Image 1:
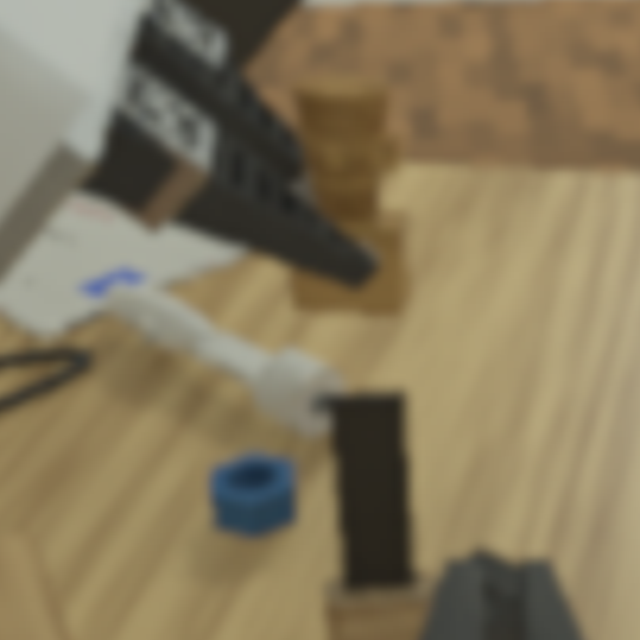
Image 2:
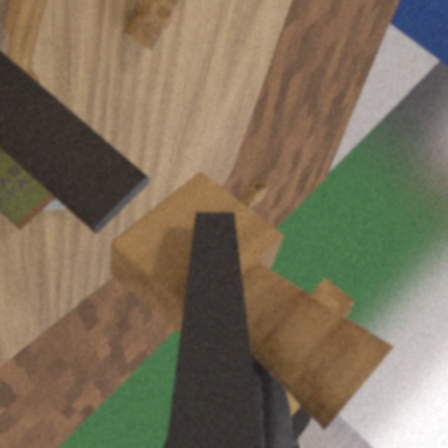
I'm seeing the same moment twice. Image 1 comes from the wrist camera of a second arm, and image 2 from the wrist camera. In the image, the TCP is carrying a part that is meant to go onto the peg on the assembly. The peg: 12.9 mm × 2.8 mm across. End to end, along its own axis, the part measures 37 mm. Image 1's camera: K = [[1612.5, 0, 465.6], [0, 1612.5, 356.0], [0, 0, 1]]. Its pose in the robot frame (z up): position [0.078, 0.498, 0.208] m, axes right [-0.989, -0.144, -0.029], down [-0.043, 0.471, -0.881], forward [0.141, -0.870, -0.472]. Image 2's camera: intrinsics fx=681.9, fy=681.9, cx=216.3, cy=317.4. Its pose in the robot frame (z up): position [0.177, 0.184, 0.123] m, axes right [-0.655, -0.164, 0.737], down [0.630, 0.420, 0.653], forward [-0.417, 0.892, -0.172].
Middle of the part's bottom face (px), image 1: x=351, y=304
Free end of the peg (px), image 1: x=366, y=394
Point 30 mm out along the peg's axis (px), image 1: x=355, y=222
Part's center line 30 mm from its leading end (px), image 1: x=343, y=127
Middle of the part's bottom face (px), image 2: x=155, y=221
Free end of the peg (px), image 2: x=122, y=205
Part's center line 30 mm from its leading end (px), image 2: x=319, y=355
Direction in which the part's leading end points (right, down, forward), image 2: [-0.75, -0.62, 0.22]
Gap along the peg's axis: 10.3 mm
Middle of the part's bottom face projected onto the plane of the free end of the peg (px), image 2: x=104, y=177
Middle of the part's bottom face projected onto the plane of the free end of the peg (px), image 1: x=355, y=360
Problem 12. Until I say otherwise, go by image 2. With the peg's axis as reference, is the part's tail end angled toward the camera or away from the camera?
Toward
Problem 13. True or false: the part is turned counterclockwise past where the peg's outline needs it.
False
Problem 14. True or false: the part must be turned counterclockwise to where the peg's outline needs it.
True
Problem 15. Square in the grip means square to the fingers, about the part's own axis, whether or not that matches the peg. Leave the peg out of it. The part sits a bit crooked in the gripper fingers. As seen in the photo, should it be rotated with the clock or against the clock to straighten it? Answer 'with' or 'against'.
against
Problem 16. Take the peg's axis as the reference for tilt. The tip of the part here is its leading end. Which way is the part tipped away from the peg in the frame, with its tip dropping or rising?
dropping
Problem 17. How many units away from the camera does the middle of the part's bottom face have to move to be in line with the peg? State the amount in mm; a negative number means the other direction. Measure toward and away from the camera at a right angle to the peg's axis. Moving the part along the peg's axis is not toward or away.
+12.0
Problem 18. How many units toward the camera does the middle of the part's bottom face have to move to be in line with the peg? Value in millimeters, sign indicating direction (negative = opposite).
-12.0
